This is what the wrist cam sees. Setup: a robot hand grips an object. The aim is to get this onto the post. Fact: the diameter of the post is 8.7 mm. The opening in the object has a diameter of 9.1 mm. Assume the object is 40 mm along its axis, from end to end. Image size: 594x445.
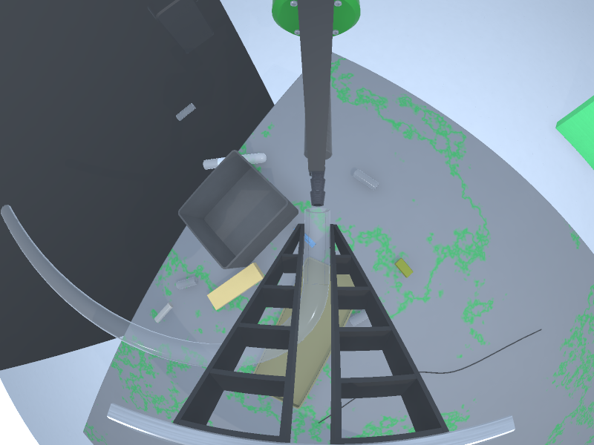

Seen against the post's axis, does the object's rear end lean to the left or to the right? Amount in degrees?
0°
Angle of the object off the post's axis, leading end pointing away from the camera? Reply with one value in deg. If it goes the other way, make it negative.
0
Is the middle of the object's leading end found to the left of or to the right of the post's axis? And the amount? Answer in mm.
0.0 mm
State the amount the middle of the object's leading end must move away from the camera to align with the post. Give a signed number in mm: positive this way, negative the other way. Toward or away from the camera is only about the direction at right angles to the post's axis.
0.0
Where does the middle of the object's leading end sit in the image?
[317, 210]
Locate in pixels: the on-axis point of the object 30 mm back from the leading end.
[316, 265]
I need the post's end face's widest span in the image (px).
12 px
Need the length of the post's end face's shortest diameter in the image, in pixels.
3 px
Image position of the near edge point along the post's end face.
[317, 203]
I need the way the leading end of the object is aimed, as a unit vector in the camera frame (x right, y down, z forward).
[0.03, -0.98, 0.19]
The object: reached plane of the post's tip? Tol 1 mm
No
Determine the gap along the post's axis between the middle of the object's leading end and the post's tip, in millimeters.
3.0 mm
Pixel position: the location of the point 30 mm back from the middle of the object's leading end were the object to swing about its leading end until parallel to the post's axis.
[316, 265]
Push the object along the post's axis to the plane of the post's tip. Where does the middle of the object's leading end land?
[317, 204]
